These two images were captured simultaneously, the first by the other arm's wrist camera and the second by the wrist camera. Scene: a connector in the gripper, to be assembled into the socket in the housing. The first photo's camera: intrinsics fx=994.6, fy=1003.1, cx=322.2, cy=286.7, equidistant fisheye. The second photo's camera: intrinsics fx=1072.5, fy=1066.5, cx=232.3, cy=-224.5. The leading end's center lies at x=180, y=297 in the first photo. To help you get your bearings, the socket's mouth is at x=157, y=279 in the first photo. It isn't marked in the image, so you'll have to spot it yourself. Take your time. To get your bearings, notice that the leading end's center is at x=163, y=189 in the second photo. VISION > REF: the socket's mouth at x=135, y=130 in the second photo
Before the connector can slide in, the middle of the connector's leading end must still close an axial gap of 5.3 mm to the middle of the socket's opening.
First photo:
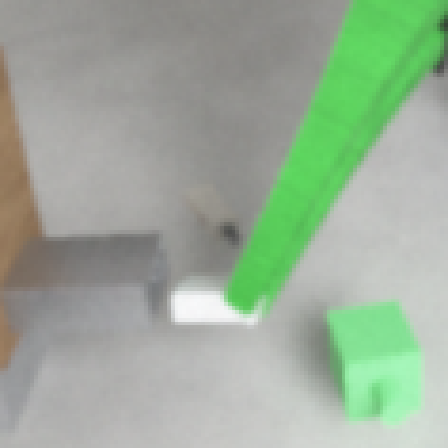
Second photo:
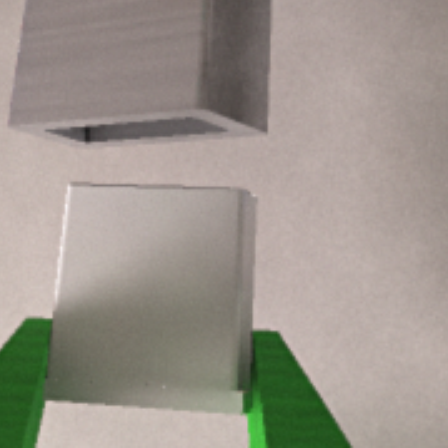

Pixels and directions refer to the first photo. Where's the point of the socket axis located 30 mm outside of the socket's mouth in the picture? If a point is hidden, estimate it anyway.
x=270, y=275
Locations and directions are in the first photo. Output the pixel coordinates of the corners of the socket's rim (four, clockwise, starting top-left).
x=162, y=246, x=166, y=270, x=153, y=315, x=148, y=289
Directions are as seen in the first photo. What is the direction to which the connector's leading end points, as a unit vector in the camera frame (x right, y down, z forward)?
[-1.00, 0.01, 0.08]
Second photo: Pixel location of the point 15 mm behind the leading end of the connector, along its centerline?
x=151, y=338
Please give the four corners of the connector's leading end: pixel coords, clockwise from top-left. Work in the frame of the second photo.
x=66, y=182, x=245, y=187, x=258, y=196, x=88, y=191
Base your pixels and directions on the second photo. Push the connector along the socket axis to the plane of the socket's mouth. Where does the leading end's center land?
x=166, y=140
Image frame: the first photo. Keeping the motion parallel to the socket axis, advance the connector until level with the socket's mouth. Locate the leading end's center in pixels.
x=161, y=298
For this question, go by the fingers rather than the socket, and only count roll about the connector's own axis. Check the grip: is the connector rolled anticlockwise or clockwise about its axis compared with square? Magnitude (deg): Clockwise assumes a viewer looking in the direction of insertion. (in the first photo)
17 deg anticlockwise
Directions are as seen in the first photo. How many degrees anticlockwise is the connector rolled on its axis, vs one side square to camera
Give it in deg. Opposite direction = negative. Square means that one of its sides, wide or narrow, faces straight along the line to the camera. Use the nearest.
15
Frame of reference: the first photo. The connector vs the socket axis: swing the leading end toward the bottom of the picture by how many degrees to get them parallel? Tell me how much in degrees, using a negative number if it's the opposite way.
1
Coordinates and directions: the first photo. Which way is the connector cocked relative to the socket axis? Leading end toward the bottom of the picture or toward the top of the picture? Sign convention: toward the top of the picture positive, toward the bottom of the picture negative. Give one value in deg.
1
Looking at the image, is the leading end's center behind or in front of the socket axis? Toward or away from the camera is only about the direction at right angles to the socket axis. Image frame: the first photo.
behind
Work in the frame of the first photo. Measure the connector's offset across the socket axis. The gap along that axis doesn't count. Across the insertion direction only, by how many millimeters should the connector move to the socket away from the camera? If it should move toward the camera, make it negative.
-3.4 mm
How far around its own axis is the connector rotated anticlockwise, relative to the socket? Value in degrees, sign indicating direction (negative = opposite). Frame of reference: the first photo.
-19
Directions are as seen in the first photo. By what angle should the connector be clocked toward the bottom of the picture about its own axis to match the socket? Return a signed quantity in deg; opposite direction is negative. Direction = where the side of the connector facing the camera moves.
19
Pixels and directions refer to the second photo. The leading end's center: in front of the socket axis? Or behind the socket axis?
behind
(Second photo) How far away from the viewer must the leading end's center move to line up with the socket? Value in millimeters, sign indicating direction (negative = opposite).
-4.7
